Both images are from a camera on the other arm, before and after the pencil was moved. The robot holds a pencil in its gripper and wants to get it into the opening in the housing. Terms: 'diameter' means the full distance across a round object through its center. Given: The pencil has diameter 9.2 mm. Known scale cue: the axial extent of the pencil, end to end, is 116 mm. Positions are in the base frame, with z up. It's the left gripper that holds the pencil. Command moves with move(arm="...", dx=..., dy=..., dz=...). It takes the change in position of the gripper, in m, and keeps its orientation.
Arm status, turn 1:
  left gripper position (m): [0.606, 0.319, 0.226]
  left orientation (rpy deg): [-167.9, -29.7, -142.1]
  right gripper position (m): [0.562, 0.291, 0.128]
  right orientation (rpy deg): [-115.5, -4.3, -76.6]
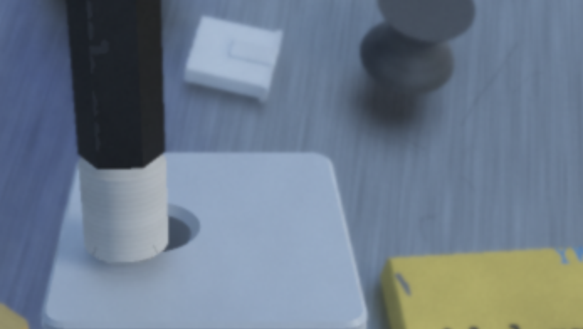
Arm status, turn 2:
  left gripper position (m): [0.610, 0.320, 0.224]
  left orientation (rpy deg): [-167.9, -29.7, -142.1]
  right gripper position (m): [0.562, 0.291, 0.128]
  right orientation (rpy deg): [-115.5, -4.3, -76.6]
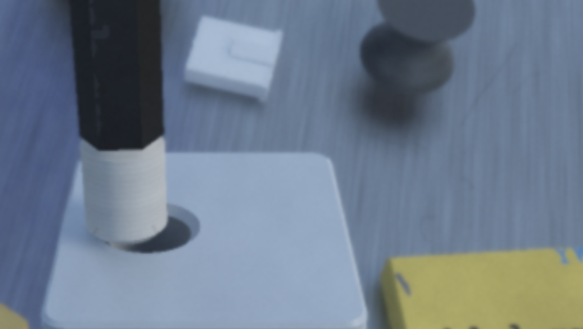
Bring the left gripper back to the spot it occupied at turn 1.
move(arm="left", dx=-0.004, dy=-0.001, dz=0.002)
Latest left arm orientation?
[-167.9, -29.7, -142.1]
